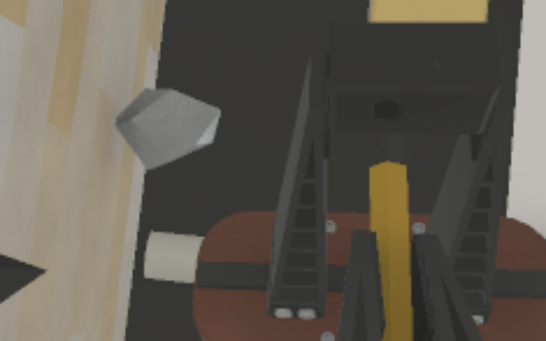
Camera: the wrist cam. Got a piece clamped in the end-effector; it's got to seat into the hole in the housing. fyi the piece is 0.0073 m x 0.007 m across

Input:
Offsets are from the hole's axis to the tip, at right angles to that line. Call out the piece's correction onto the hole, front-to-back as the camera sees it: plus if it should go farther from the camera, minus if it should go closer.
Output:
-2 mm
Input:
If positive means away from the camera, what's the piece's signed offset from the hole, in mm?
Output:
+2 mm
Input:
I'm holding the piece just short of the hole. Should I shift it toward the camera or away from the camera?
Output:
I should shift it toward the camera.
